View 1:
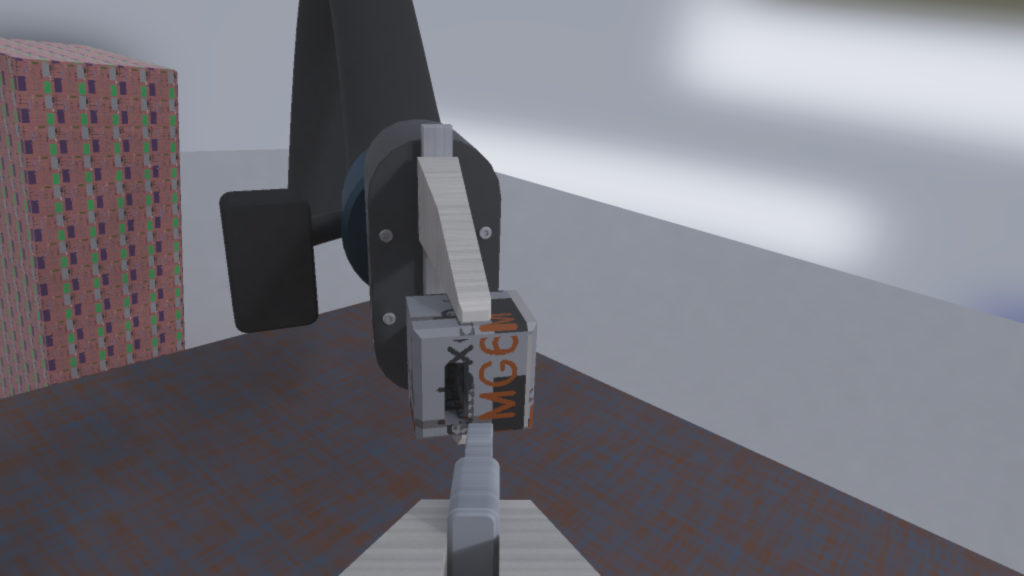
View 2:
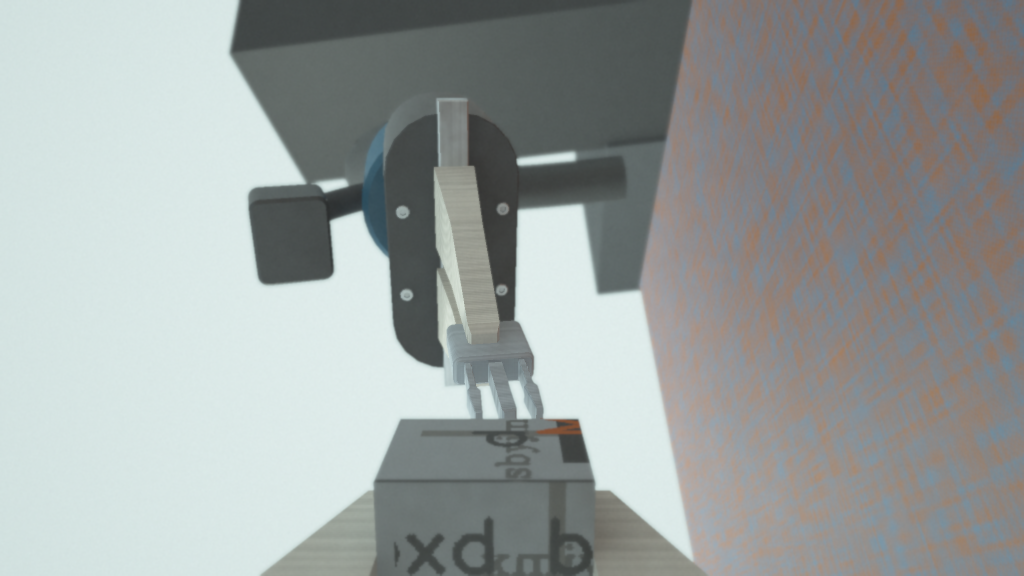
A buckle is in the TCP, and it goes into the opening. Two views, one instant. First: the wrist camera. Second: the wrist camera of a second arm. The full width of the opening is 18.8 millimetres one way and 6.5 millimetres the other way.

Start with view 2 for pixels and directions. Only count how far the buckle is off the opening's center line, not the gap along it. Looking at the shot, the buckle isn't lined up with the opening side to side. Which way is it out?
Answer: Right
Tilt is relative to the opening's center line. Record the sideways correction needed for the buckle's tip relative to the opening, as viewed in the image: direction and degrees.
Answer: Left, 10°
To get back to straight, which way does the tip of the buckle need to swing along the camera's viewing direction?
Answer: Toward the camera
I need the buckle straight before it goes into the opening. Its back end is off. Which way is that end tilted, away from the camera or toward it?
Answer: Toward the camera.
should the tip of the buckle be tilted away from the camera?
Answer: no
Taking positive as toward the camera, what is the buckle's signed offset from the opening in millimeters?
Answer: -1 mm
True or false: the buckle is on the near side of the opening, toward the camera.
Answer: False
